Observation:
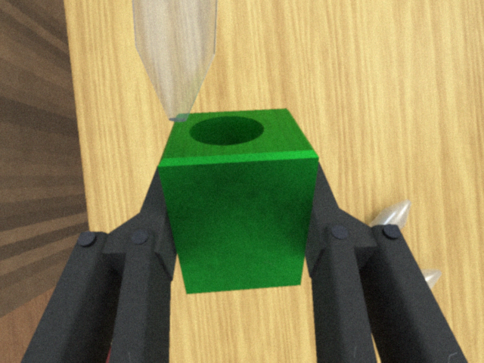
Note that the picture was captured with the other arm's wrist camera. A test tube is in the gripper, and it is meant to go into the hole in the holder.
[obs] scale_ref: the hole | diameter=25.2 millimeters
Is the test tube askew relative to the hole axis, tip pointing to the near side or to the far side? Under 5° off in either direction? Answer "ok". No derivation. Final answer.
near side
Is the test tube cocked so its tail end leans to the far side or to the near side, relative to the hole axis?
far side
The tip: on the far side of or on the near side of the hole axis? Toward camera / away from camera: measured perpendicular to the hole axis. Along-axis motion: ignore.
near side
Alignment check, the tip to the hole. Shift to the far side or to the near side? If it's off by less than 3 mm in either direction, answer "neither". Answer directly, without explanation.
far side
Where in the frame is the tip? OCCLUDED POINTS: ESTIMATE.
[177, 119]
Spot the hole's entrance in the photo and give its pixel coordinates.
[226, 129]
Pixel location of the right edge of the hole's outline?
[263, 125]
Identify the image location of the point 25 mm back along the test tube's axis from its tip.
[176, 26]
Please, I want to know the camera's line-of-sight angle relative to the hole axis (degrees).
68°
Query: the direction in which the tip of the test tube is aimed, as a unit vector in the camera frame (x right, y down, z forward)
[-0.09, 0.90, 0.43]
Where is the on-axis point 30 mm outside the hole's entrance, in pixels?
[220, 27]
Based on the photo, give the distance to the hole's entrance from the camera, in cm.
9.4 cm
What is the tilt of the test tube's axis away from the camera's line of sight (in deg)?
76°
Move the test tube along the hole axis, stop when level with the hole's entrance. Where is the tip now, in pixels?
[180, 138]
